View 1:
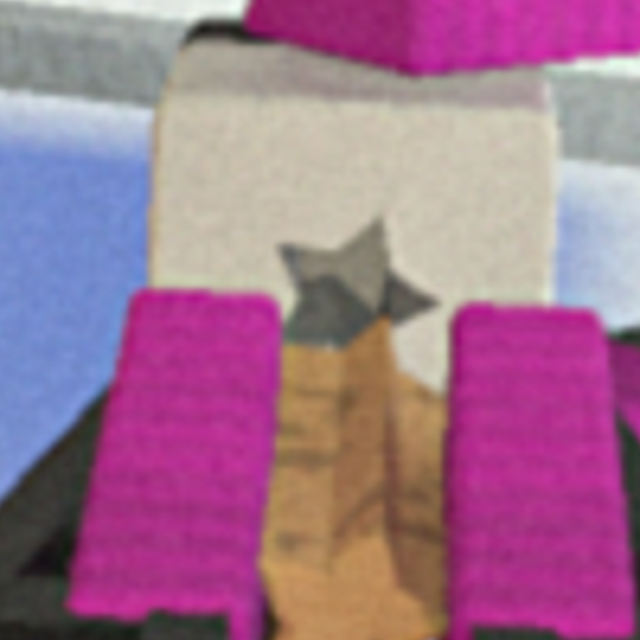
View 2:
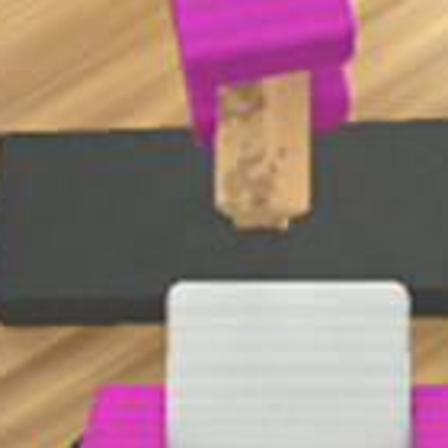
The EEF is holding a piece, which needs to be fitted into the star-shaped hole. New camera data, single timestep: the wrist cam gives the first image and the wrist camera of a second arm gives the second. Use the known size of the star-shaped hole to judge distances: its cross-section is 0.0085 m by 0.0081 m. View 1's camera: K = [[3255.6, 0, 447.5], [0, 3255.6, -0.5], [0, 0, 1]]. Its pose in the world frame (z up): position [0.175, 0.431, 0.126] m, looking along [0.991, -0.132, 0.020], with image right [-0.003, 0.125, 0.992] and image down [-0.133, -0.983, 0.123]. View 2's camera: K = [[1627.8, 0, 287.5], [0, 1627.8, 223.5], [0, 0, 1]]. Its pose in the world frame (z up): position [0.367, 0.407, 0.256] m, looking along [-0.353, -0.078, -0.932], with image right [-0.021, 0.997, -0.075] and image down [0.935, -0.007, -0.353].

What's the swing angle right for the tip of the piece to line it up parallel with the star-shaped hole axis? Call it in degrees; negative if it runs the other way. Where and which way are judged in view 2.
0.0
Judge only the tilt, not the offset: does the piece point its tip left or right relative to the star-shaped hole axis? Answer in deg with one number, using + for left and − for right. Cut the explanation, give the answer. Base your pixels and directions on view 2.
0.0
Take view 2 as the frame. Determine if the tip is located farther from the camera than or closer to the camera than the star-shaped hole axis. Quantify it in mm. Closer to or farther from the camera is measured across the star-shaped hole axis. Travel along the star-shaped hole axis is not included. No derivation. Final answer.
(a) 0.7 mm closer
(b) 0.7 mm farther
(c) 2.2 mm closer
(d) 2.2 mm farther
a
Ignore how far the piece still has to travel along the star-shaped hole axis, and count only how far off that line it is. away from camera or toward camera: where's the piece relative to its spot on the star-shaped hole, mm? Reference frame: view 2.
toward camera, 0.7 mm
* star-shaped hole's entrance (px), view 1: (349, 299)
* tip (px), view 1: (358, 396)
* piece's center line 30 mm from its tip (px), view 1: (346, 626)
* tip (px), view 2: (261, 217)
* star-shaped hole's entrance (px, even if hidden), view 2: (288, 317)
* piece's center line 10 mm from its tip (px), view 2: (262, 110)
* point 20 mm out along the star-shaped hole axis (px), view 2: (288, 99)
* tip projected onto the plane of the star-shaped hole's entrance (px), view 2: (261, 314)
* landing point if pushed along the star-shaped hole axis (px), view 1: (361, 346)
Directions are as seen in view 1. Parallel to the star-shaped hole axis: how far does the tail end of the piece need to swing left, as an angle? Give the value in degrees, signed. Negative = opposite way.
0.0
